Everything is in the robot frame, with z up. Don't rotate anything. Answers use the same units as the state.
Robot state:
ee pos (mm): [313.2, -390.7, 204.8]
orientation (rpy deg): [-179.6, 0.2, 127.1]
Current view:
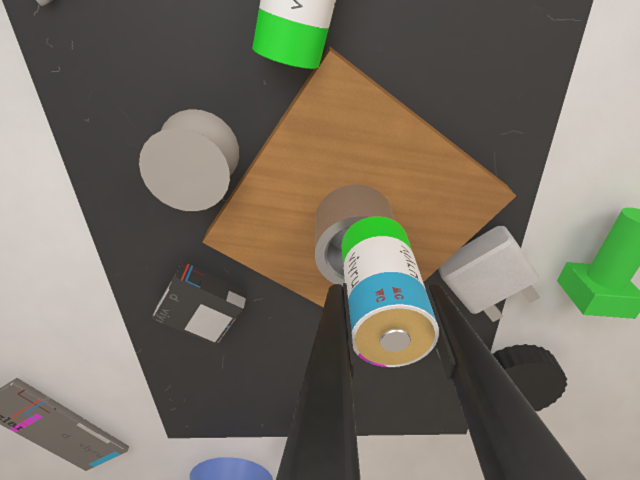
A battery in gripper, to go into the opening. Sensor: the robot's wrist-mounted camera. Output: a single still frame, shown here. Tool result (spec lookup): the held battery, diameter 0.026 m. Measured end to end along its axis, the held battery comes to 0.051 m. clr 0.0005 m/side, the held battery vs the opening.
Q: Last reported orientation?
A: [-179.6, 0.2, 127.1]

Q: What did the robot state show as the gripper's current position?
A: [313.2, -390.7, 204.8]

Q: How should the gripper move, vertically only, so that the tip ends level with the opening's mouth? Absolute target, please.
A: [313.2, -390.7, 197.8]
